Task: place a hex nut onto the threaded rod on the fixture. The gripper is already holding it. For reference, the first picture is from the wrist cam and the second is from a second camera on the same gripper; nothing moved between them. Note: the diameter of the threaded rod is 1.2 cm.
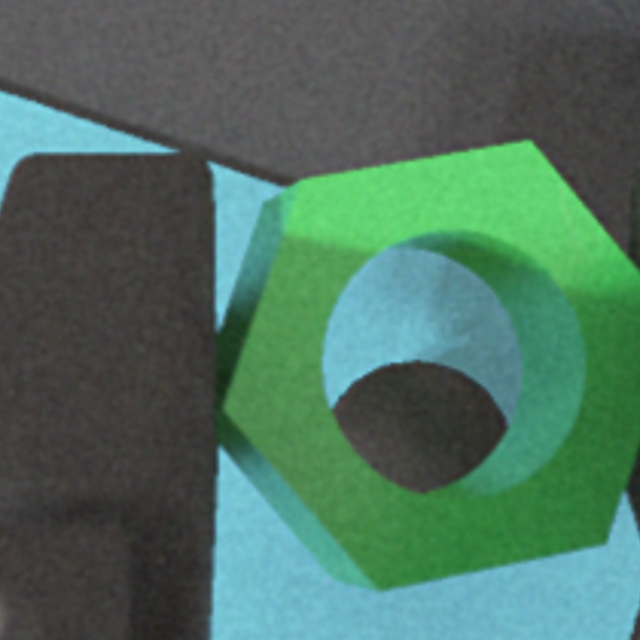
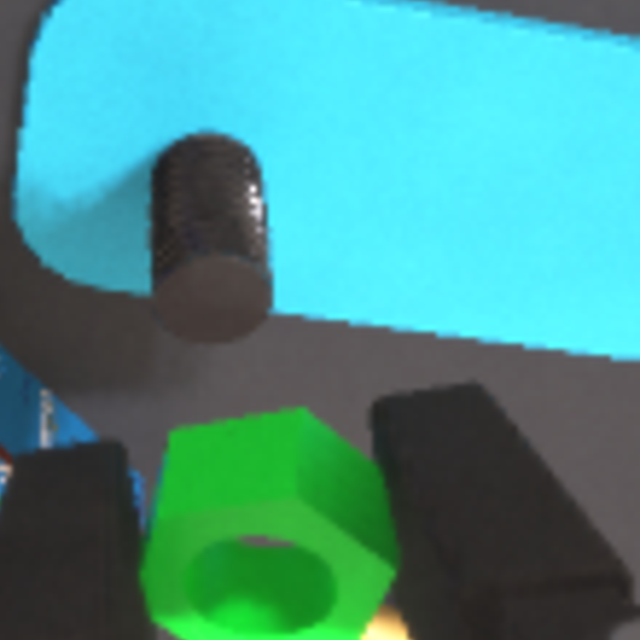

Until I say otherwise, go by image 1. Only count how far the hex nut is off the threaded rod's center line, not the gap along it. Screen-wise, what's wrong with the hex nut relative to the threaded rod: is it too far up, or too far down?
It's too far up on the screen.

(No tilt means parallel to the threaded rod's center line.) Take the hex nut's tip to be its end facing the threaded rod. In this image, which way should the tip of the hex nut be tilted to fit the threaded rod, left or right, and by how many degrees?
Right, 7 degrees

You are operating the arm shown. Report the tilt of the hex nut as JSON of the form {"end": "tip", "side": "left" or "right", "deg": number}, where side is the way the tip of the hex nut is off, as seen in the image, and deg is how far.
{"end": "tip", "side": "left", "deg": 7}

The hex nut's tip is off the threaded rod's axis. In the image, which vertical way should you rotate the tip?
Down

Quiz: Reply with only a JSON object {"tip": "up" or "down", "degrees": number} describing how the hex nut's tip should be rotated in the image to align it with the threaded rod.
{"tip": "down", "degrees": 6}

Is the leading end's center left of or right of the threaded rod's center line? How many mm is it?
4 mm left

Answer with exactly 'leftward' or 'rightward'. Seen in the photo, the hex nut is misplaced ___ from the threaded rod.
leftward
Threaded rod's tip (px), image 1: (419, 454)
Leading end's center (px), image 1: (402, 371)
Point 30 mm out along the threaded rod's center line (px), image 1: (500, 393)
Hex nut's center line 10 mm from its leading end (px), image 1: (454, 364)
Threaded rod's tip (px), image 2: (212, 303)
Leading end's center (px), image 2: (268, 498)
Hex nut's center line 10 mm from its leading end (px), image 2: (260, 587)
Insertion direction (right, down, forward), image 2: [-0.02, -0.79, 0.62]
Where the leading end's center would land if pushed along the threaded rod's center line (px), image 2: (254, 314)
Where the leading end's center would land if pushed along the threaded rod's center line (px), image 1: (357, 421)
